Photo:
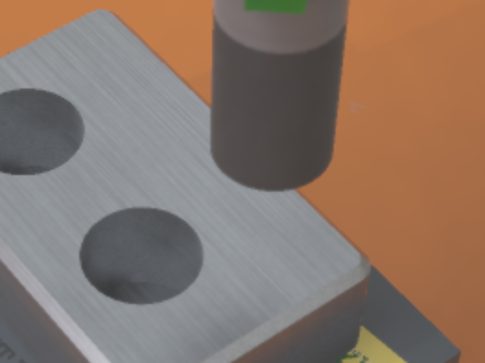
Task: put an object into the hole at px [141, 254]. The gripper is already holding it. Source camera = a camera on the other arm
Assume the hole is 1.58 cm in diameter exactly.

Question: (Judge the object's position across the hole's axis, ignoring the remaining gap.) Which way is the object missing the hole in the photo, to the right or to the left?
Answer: It's missing it to the right.
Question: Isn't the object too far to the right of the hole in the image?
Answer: Yes
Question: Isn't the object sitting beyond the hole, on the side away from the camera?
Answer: No
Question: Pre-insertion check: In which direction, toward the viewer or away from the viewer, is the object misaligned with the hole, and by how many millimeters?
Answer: Toward the viewer, 1.2 mm
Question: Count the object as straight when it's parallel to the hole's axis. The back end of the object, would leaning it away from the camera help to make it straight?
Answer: No
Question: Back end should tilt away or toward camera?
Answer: toward
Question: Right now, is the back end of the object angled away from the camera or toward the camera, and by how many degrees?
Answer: Away from the camera, 2 degrees
